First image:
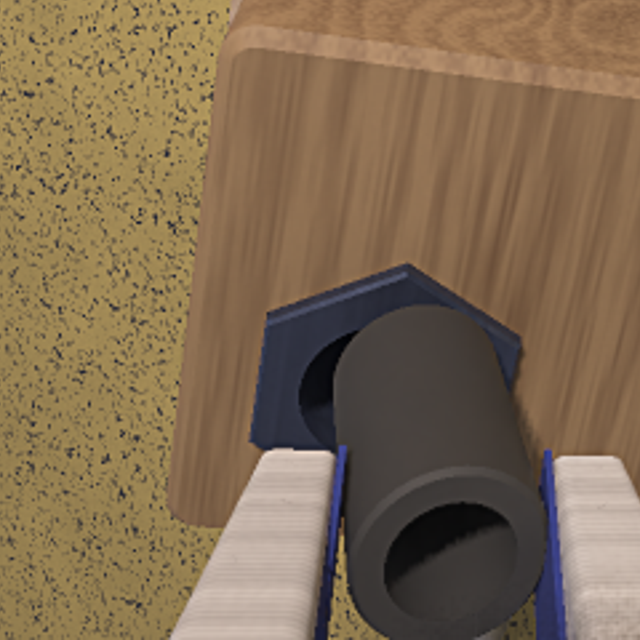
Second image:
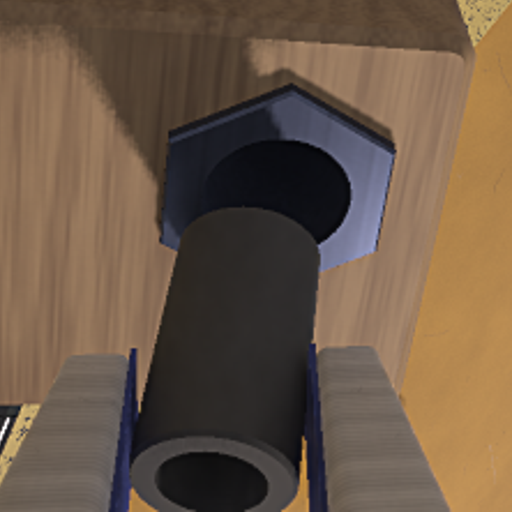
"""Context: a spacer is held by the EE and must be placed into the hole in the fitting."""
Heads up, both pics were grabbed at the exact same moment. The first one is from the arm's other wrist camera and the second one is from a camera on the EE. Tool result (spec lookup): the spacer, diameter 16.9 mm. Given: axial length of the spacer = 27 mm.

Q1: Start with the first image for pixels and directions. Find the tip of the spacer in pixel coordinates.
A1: (416, 380)

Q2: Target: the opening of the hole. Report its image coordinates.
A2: (384, 396)

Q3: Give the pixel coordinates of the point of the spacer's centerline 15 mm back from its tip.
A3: (434, 472)

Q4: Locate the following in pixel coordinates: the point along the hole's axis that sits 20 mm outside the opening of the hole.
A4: (371, 548)

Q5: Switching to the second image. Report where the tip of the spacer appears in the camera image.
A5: (249, 256)

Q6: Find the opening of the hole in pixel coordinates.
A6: (276, 199)

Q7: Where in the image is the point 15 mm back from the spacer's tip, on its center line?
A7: (230, 372)

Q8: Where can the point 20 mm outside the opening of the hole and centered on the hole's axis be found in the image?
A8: (281, 333)

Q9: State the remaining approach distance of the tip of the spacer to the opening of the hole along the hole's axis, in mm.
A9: 4 mm

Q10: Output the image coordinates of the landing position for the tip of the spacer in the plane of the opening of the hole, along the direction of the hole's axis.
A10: (249, 233)

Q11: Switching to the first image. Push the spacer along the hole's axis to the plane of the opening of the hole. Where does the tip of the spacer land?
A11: (418, 356)

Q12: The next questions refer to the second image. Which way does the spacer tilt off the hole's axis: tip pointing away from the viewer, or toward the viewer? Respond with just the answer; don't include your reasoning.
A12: toward

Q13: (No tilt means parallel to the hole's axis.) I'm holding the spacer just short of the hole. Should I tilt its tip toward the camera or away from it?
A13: Away from the camera.

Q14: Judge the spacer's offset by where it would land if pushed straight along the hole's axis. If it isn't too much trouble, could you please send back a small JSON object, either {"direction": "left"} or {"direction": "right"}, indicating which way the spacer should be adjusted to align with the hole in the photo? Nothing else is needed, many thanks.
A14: {"direction": "right"}

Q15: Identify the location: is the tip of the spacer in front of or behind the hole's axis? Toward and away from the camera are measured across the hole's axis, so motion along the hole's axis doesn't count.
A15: behind

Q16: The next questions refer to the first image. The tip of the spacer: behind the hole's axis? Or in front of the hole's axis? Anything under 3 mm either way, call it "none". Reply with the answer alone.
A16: in front

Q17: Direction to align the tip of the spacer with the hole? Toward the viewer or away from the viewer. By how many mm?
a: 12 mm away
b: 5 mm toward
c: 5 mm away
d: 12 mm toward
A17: c
